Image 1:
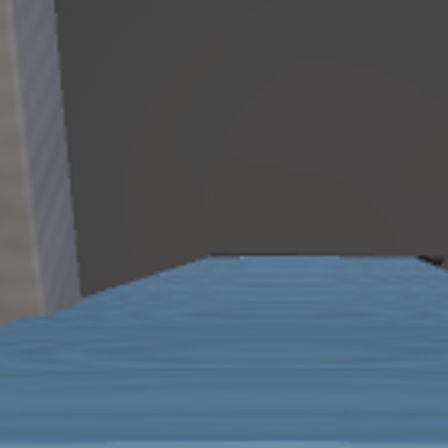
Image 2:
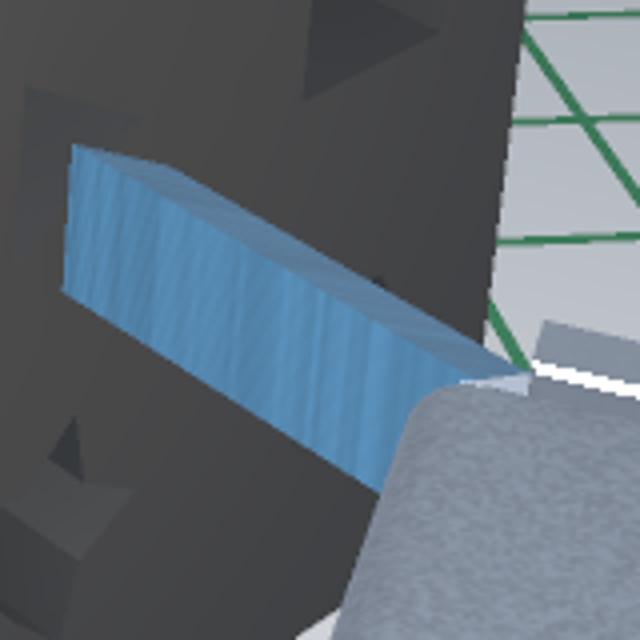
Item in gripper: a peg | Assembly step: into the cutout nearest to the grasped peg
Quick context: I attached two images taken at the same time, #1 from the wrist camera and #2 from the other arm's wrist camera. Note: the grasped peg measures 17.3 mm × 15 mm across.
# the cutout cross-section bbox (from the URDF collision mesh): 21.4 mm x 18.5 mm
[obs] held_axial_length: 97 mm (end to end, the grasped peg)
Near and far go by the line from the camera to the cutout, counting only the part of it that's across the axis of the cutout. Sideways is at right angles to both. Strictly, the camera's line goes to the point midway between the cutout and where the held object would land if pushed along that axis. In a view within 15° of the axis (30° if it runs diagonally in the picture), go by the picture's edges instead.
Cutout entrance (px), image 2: (61,157)

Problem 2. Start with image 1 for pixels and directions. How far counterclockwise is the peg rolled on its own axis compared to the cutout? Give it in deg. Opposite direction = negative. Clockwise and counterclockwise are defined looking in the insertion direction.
1
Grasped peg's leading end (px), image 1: (311,314)
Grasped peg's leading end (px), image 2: (101,200)
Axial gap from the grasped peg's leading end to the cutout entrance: 0.0067 m
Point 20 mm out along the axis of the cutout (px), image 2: (211,243)
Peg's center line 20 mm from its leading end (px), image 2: (255,293)
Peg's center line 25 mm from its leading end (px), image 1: (308,340)
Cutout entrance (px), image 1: (326,321)
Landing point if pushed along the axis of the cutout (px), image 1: (311,309)
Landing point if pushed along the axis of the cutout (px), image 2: (53,172)

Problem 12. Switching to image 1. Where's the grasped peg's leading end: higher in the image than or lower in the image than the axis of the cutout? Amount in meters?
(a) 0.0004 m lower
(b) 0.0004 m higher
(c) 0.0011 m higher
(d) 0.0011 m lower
c

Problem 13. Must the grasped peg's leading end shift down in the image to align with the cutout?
Yes
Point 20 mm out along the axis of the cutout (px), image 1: (330,341)
